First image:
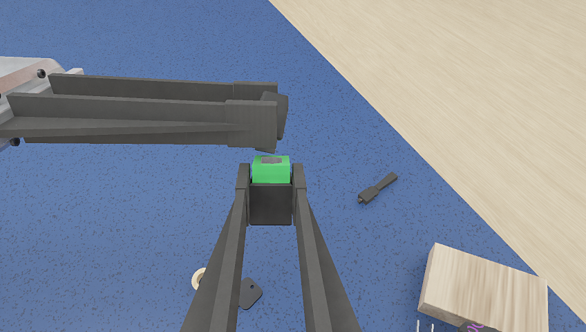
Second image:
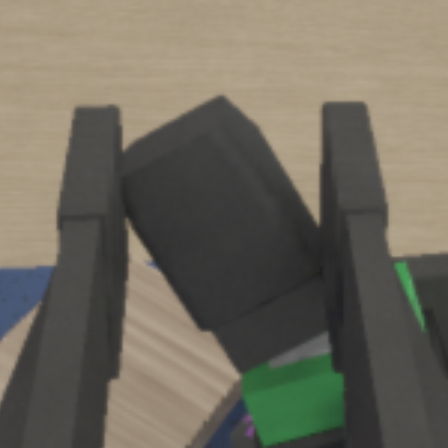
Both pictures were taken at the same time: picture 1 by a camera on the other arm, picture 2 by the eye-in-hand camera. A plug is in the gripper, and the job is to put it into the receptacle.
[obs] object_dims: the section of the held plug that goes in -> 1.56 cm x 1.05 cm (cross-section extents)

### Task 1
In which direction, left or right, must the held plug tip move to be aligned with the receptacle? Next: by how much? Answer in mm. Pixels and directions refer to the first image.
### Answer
3.6 mm right
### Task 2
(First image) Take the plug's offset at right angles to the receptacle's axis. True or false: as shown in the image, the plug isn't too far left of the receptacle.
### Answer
False
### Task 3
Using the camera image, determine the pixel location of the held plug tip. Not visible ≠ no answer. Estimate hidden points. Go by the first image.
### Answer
[264, 152]
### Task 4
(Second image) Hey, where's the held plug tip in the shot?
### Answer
[294, 330]
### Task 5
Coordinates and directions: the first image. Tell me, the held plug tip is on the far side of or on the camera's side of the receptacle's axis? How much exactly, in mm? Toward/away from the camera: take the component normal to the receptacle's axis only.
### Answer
3.7 mm to the far side
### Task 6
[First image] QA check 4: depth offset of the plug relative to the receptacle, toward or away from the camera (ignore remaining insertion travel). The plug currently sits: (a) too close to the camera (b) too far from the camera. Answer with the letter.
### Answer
b
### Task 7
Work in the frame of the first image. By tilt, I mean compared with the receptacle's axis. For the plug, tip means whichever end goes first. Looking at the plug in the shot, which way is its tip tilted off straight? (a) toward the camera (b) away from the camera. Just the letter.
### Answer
a
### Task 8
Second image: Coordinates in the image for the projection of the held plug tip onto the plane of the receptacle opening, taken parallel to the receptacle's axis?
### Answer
[302, 351]
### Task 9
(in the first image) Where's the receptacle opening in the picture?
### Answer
[271, 160]
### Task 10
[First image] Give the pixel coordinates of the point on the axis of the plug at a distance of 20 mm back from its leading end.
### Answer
[272, 115]
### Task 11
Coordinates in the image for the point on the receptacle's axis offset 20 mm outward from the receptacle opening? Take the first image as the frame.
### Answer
[271, 122]
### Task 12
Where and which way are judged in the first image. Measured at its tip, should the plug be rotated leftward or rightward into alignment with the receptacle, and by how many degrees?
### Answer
Rightward, 11°
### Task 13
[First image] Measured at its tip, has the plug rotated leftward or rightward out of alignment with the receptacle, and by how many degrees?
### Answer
Leftward, 11°
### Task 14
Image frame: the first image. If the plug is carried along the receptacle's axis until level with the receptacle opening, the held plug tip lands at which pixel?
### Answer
[264, 158]
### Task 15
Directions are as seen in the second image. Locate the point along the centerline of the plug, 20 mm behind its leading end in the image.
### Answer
[214, 205]
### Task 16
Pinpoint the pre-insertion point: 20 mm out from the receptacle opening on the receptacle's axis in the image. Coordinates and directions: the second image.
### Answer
[282, 205]
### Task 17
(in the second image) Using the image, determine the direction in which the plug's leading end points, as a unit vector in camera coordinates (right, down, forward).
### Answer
[0.49, 0.82, 0.30]
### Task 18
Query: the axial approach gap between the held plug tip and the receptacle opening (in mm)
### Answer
3.6
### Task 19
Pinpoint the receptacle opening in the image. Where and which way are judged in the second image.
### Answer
[326, 326]
